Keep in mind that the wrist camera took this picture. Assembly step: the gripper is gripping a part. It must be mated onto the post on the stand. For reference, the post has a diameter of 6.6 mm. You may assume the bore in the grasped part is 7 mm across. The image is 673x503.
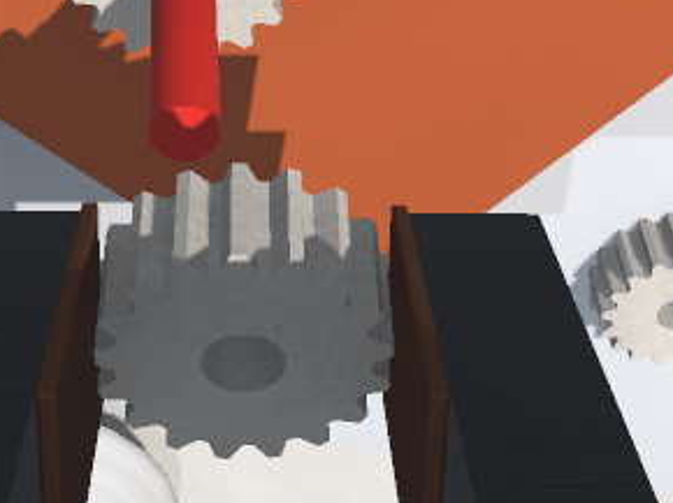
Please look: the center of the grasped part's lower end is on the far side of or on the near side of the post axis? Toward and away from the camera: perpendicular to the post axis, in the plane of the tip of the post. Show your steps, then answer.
Leading end at (244, 271), post at (185, 133)
Gap along the axis ≈ 16.2 mm
Pushed straight on, it lands at (238, 149)
Its miss has a component of 17.1 px to the far side
Scale that way ≈ 8.2 px/mm
Offset = 17.1 / 8.2 = 2.1 mm
=> Far side
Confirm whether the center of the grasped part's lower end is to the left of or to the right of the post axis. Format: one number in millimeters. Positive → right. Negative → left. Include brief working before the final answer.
Leading end at (244, 271), post at (185, 133)
Gap along the axis ≈ 16.2 mm
Pushed straight on, it lands at (238, 149)
Its miss has a component of 52.9 px right
Scale that way ≈ 10.76 px/mm
Offset = 52.9 / 10.76 = 4.9 mm
=> +4.9
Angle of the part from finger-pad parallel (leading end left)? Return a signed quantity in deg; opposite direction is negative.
0
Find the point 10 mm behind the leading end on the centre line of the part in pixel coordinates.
(243, 357)
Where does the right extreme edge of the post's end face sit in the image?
(220, 133)
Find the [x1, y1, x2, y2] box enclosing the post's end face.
[149, 106, 220, 160]
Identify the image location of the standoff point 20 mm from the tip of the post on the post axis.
(186, 287)
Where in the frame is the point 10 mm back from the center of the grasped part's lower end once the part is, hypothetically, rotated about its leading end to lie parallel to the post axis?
(248, 357)
